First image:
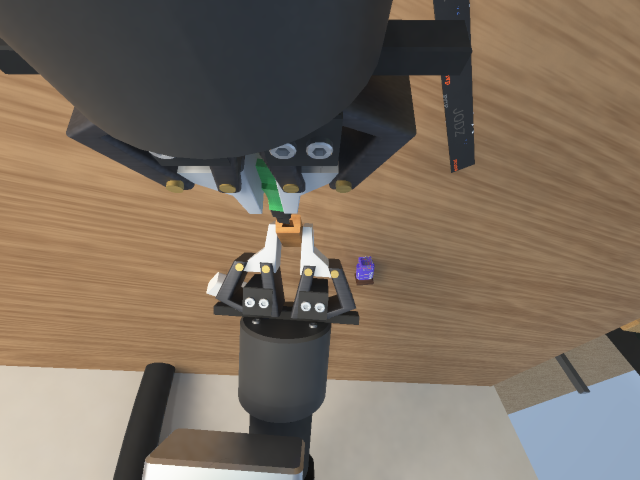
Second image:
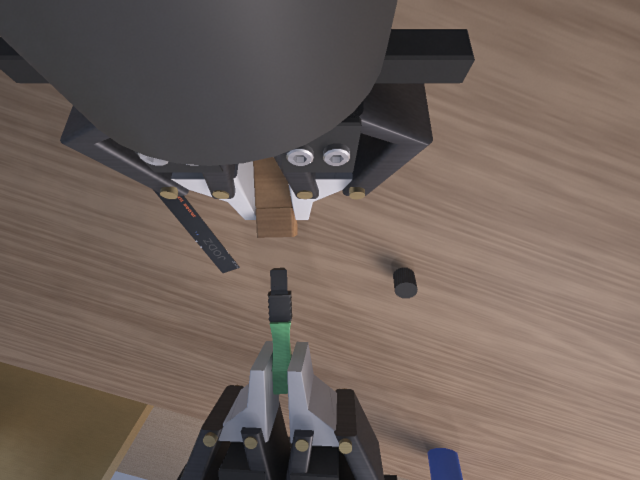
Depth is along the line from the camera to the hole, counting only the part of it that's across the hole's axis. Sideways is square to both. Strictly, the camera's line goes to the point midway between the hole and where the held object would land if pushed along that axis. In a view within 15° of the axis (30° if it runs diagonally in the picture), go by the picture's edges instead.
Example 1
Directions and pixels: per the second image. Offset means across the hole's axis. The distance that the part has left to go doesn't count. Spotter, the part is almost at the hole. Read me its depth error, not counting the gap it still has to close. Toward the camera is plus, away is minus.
+2.4 mm

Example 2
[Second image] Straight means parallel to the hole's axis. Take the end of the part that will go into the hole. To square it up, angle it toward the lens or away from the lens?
Away from the lens

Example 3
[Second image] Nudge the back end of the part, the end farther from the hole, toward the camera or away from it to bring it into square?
Toward the camera
